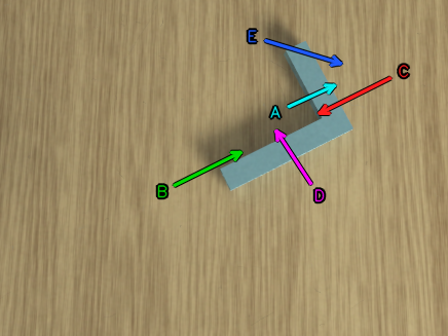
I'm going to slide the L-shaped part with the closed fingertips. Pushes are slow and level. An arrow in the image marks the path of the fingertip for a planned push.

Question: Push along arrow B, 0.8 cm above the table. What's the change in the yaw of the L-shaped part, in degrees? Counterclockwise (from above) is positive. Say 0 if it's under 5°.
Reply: 0
